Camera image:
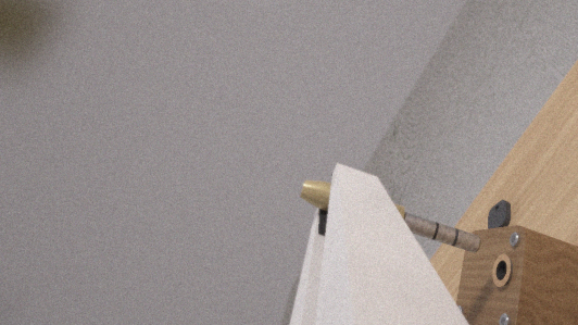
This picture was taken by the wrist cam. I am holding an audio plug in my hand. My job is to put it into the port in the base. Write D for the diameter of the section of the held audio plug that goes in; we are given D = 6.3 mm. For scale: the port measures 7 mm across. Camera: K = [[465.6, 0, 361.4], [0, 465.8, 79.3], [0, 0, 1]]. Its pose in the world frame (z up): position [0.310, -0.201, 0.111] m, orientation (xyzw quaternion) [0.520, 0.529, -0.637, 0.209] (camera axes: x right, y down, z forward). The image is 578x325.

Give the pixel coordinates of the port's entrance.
(501, 270)

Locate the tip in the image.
(478, 244)

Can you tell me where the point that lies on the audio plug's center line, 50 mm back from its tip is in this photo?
(348, 203)

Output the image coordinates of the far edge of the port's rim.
(496, 268)

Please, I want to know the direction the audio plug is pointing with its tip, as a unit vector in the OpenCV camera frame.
[0.95, 0.31, 0.02]

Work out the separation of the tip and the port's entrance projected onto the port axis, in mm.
10 mm

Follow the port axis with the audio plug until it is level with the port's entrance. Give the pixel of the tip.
(503, 253)

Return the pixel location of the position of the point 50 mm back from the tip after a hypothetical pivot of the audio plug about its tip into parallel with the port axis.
(351, 201)

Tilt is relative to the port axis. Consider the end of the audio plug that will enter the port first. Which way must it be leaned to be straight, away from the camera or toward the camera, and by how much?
Away from the camera, 8.1°

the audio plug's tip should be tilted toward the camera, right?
no

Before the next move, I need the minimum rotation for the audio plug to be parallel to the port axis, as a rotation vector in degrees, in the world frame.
[-8, 1, 1]

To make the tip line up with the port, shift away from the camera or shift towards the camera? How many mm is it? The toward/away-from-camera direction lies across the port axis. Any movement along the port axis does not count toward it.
towards, 1 mm

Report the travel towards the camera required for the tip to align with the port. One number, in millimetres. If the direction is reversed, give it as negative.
+1

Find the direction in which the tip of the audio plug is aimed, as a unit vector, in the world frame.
[-0.11, 0.14, -0.98]

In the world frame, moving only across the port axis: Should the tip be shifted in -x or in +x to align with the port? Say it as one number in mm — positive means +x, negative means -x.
+6

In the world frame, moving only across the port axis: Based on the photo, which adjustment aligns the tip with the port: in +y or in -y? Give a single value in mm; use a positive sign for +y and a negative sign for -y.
0
